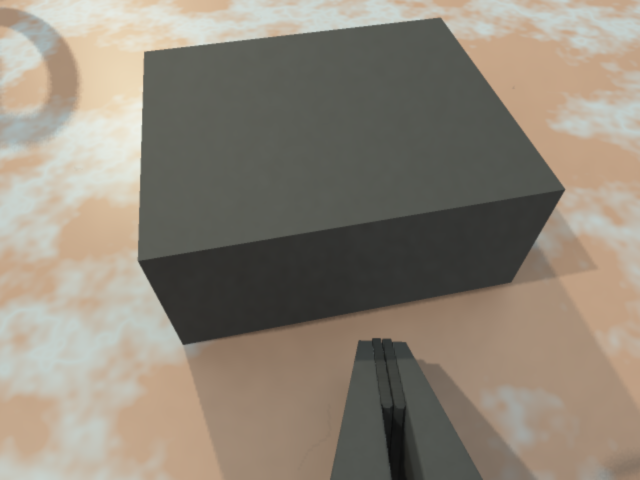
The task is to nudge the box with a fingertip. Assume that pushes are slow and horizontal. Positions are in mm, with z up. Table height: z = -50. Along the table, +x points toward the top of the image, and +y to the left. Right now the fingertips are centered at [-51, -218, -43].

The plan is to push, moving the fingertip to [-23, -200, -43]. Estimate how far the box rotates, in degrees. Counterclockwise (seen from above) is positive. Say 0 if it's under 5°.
-13
